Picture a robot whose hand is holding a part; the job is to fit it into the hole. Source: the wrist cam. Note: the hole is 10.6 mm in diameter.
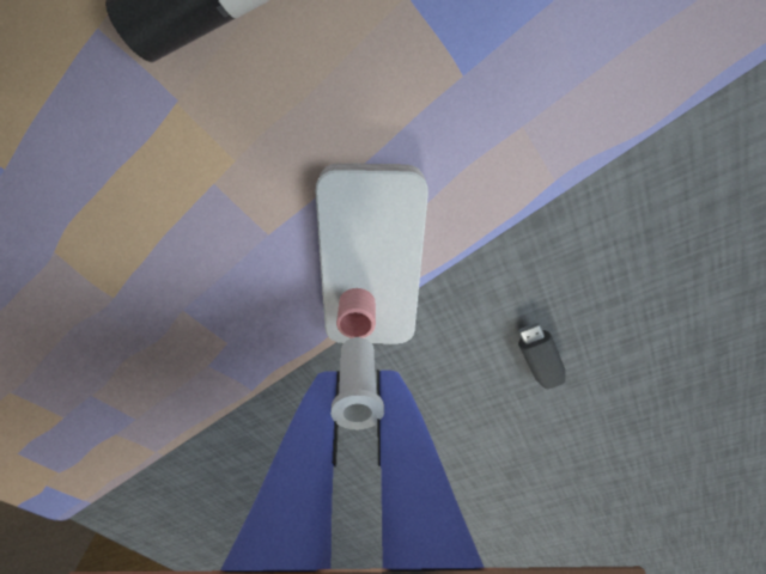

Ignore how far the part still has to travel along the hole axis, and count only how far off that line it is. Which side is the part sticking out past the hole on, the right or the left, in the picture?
right

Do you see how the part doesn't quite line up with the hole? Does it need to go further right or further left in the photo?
It needs to go further left.

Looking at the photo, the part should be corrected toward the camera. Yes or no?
Yes

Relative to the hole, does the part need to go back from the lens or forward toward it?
Forward toward the lens, 3.5 mm.

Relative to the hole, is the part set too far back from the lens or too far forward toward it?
Too far back from the lens, 3.5 mm.

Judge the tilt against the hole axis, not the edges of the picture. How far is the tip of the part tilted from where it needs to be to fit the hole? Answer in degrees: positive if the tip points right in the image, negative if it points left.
-2°
